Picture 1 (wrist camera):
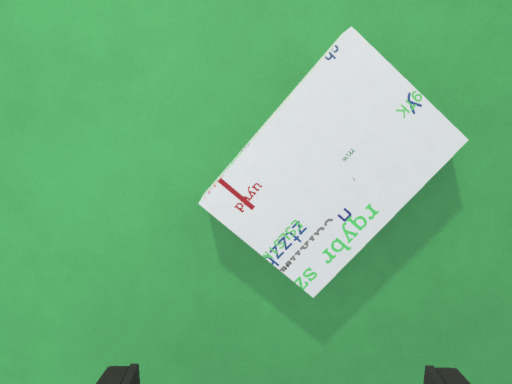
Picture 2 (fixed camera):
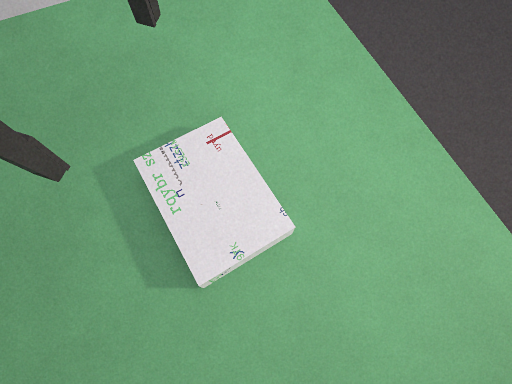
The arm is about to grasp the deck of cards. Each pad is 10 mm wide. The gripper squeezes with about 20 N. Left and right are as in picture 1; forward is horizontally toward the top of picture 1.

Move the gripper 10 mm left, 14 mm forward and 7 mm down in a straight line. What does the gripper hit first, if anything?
Nothing
